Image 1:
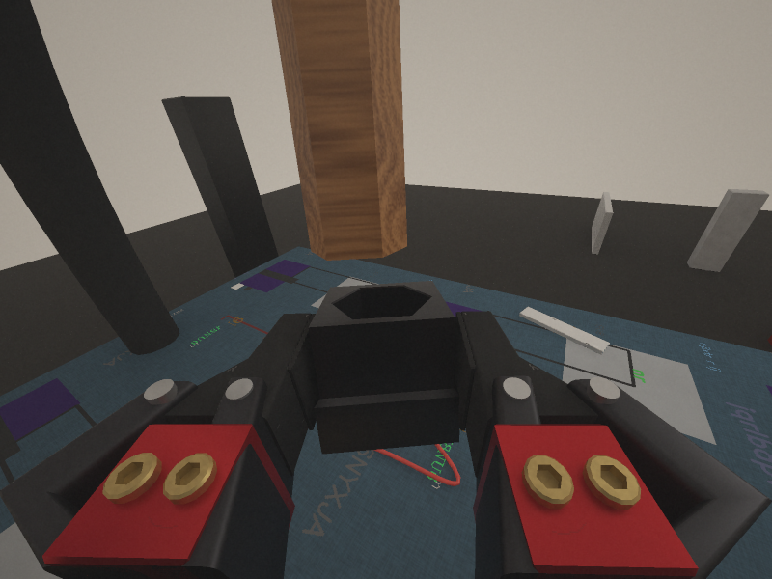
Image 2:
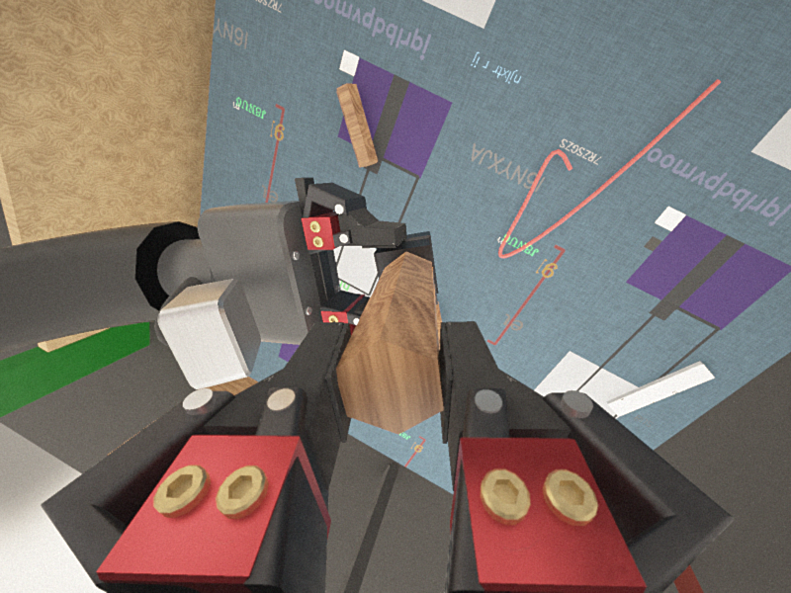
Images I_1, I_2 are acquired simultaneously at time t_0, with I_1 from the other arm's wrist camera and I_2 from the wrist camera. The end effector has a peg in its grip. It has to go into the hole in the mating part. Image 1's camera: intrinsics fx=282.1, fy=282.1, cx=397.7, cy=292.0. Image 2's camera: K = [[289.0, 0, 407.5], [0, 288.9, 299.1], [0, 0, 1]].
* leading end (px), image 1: [359, 248]
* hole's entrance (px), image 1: [381, 299]
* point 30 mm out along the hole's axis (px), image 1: [373, 184]
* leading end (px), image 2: [410, 277]
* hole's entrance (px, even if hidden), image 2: [406, 279]
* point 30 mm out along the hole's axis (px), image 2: [404, 300]
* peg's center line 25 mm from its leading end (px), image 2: [406, 296]
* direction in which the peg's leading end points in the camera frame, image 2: [0.06, -0.37, 0.93]
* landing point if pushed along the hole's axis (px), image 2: [410, 269]
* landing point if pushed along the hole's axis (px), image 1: [363, 297]

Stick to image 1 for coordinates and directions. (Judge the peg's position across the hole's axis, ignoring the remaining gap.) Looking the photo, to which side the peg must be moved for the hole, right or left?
Right

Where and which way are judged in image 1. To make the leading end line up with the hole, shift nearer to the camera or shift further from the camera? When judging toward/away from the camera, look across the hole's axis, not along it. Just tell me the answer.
nearer

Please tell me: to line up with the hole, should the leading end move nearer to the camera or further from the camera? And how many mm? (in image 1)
3.3 mm nearer

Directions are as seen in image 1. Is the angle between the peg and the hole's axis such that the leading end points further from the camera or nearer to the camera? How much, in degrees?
2° further

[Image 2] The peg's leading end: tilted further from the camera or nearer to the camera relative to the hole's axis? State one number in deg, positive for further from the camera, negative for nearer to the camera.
0
